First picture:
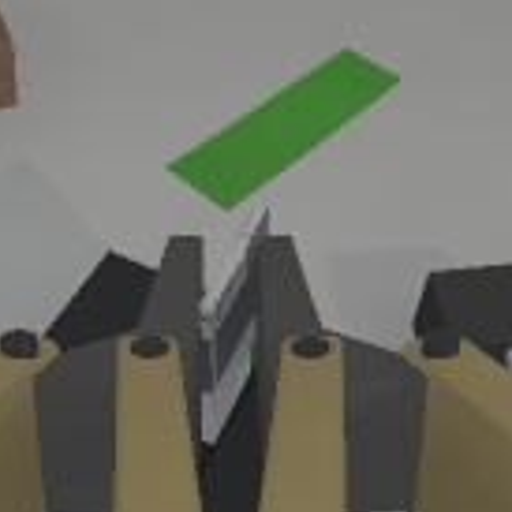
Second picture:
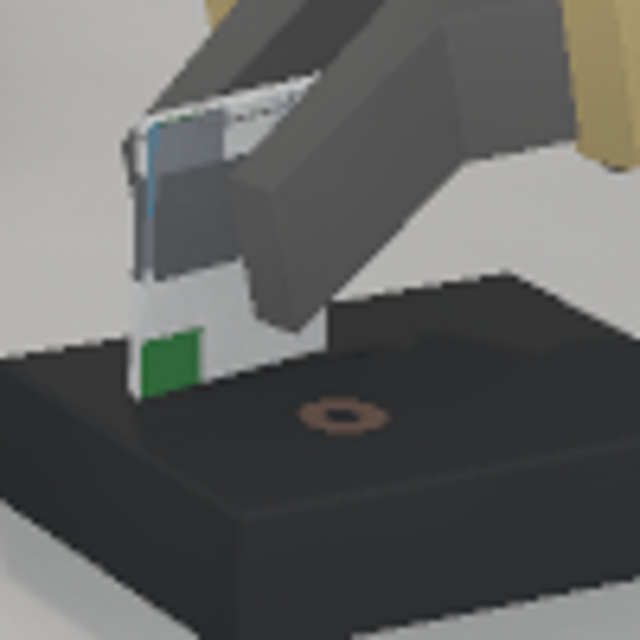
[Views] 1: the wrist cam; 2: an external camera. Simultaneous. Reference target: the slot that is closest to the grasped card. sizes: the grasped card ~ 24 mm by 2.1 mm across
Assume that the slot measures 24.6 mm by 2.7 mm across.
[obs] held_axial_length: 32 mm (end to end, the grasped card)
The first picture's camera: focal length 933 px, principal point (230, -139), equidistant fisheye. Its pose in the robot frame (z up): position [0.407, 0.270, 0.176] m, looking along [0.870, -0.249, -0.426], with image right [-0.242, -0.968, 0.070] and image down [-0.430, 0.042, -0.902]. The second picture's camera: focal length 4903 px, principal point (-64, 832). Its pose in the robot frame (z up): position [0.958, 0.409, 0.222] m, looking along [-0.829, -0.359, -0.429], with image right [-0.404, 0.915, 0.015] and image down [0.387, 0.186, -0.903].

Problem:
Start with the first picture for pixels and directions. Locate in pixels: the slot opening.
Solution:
(225, 418)
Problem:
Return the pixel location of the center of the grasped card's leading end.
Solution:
(235, 389)
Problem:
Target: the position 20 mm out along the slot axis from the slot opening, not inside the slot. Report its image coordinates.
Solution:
(234, 351)
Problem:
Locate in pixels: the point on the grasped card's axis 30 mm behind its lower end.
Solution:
(235, 264)
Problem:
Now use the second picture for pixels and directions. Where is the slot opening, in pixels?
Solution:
(266, 370)
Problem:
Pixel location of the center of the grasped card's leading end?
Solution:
(227, 370)
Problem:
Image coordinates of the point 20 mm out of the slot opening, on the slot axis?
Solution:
(274, 193)
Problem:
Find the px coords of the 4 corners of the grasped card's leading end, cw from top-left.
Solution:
(128, 392), (313, 341), (324, 349), (139, 400)
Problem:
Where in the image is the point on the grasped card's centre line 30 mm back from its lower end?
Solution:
(239, 114)
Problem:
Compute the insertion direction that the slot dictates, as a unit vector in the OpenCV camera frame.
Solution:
[-0.01, 0.90, 0.43]
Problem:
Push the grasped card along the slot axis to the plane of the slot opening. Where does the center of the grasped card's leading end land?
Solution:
(227, 379)
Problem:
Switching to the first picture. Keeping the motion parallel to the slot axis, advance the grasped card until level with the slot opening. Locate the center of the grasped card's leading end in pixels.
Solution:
(234, 393)
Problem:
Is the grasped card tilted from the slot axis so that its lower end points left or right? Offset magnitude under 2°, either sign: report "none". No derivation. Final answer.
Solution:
right
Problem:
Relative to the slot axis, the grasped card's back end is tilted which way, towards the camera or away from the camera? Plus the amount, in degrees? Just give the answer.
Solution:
away, 6°
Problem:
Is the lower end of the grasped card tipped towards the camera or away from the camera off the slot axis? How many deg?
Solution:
towards, 6°
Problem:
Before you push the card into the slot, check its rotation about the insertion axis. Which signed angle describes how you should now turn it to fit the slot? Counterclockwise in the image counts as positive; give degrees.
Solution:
-3°
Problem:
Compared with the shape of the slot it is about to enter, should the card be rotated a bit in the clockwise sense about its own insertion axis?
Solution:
Yes
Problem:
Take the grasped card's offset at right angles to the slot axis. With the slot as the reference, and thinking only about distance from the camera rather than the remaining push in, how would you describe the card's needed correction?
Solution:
Closer to the camera
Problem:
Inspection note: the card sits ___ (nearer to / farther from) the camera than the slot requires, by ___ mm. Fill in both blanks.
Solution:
Farther from, 5.3 mm
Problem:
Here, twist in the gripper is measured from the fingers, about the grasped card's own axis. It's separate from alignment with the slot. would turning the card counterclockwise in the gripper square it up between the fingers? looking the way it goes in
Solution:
yes
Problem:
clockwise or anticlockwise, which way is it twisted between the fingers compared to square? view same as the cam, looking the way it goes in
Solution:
clockwise
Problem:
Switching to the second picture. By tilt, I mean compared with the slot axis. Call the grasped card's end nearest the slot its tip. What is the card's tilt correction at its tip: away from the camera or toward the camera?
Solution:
The tip needs 7° toward the camera.
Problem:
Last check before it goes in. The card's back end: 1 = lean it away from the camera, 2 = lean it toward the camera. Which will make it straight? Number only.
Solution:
1
